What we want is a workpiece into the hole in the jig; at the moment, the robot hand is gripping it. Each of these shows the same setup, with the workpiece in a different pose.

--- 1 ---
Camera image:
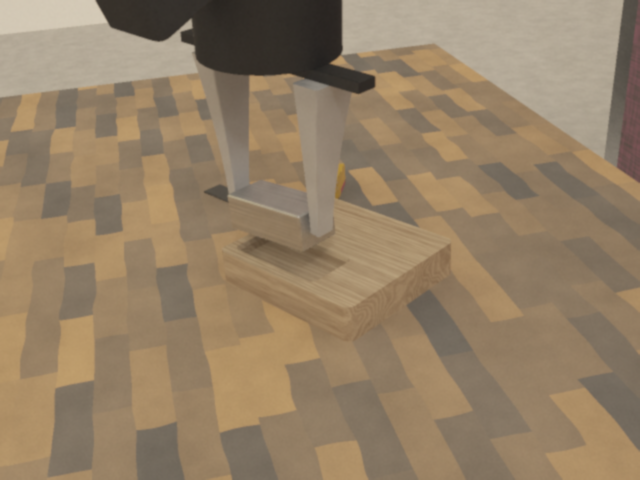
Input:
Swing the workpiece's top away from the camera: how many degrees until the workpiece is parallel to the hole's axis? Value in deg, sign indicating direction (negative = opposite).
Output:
-3
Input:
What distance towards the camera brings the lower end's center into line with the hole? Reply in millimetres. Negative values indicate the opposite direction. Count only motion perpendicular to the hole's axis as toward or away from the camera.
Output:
6
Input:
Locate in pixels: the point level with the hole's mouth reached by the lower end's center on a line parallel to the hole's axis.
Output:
(284,249)
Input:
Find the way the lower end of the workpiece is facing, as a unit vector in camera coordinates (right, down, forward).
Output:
[0.10, 0.89, 0.44]

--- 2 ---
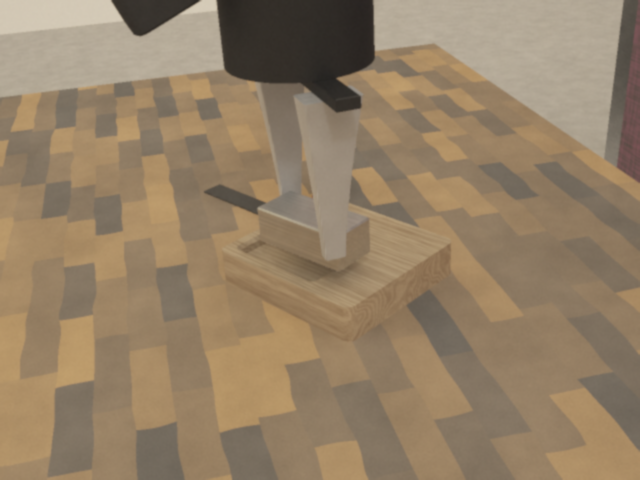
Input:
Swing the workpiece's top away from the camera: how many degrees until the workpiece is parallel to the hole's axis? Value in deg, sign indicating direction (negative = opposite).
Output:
0
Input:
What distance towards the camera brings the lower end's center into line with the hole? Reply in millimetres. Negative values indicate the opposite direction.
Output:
-12
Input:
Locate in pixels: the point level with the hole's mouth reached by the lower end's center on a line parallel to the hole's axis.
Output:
(315,261)
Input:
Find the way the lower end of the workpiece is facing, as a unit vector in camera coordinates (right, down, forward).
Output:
[0.06, 0.87, 0.49]

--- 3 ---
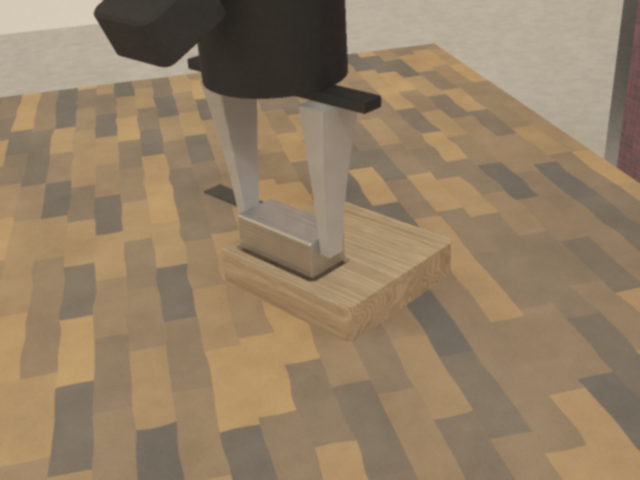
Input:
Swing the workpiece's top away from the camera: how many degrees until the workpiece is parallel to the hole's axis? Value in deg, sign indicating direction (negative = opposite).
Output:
0
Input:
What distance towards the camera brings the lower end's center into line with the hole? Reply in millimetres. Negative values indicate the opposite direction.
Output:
0
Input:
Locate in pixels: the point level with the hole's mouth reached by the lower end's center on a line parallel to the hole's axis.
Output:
(292,253)
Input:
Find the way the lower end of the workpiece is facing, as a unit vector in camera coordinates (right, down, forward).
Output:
[0.06, 0.87, 0.48]

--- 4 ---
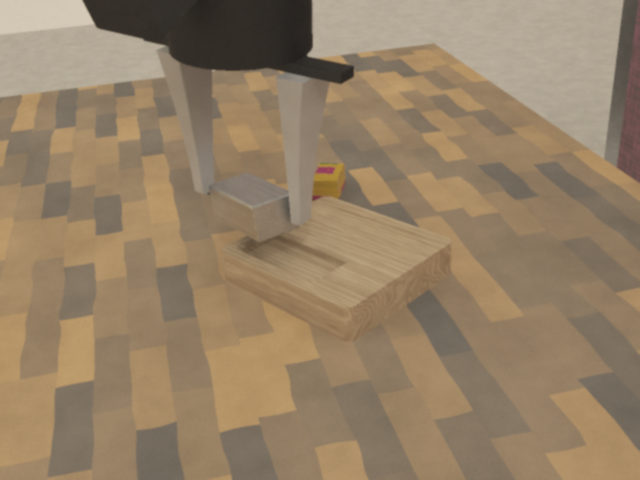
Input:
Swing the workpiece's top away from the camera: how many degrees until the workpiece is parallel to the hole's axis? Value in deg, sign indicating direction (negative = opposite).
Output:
-6
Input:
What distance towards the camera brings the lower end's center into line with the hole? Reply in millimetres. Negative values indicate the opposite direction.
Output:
18
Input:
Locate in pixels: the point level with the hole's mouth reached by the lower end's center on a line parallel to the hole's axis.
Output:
(258,241)
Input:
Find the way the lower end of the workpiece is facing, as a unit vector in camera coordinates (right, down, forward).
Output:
[0.15, 0.91, 0.39]

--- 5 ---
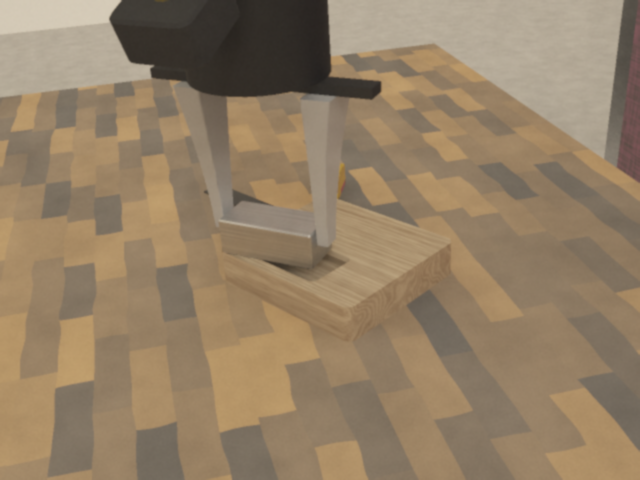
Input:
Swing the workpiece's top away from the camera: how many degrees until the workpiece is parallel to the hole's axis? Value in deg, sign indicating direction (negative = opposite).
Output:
0
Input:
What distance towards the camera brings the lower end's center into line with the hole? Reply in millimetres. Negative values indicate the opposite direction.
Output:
5
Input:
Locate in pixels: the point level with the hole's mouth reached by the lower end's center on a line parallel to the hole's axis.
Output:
(277,250)
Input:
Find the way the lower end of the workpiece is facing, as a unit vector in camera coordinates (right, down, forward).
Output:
[0.06, 0.87, 0.48]

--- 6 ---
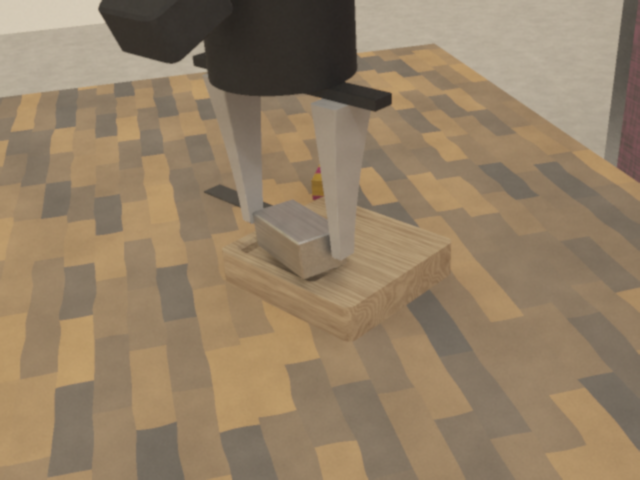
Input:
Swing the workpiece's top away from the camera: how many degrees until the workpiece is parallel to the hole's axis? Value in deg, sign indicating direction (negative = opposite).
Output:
-4
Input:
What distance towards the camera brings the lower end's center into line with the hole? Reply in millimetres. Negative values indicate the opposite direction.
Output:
-9
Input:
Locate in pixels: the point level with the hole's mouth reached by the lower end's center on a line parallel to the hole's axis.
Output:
(301,260)
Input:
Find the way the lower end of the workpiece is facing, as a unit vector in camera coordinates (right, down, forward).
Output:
[0.13, 0.90, 0.42]

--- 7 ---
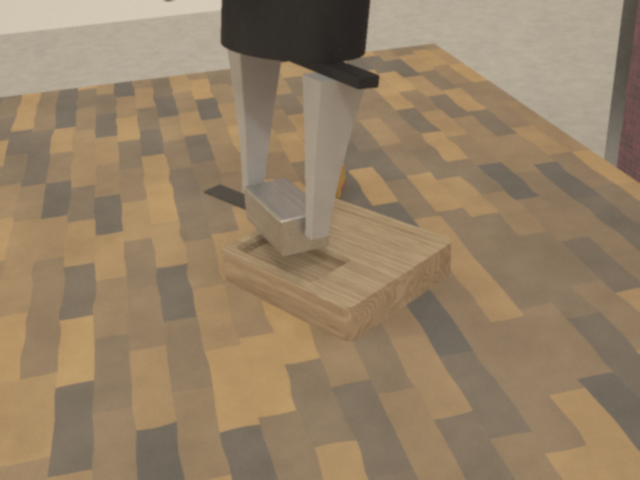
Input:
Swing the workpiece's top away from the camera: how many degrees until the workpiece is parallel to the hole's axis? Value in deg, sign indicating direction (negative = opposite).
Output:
-3
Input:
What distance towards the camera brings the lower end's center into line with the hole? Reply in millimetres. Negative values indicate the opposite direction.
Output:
2
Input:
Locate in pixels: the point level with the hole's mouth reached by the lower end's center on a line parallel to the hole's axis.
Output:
(288,251)
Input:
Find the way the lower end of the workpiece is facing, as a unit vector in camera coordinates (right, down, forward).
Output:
[0.06, 0.90, 0.43]

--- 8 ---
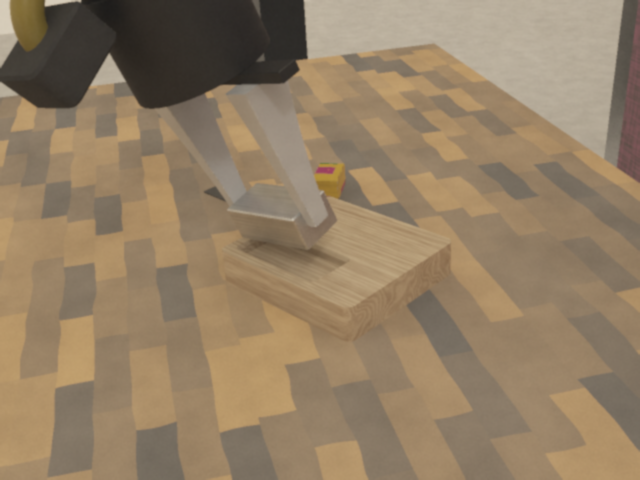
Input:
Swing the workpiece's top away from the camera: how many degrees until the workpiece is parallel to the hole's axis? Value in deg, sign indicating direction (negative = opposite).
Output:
2
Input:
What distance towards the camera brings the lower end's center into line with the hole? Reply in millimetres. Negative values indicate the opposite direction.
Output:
7
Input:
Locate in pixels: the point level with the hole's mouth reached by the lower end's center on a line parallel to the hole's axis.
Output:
(290,247)
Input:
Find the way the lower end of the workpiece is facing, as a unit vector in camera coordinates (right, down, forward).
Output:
[0.39, 0.77, 0.50]
